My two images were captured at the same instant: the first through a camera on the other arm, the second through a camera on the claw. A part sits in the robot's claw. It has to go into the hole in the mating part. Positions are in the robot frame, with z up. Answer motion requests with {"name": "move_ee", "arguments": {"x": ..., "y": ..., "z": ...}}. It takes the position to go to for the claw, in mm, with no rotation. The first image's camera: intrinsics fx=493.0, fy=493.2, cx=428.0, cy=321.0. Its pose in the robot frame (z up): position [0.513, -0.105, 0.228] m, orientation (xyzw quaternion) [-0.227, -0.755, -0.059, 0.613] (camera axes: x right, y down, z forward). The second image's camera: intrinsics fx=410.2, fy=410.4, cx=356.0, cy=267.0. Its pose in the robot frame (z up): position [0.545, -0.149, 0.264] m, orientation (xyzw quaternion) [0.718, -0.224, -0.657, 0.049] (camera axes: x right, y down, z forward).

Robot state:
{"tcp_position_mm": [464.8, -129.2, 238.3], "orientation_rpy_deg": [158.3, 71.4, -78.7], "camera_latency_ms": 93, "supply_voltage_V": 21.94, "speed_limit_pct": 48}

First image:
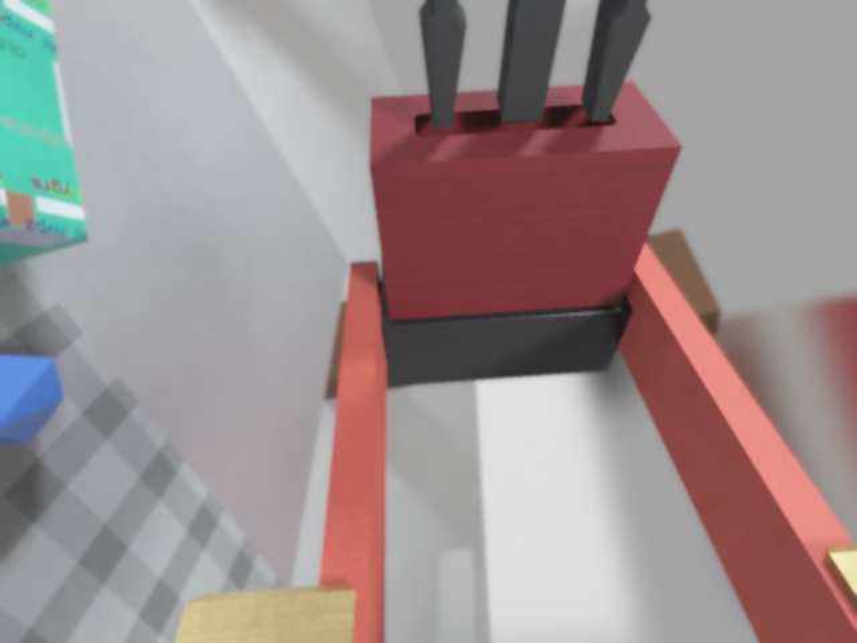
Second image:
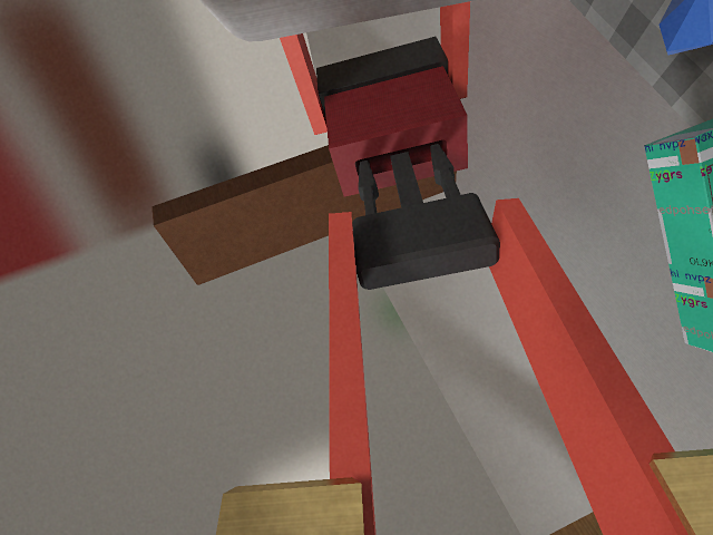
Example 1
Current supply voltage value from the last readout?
21.94 V
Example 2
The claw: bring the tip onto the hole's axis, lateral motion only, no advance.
{"name": "move_ee", "arguments": {"x": 464.6, "y": -129.4, "z": 237.9}}
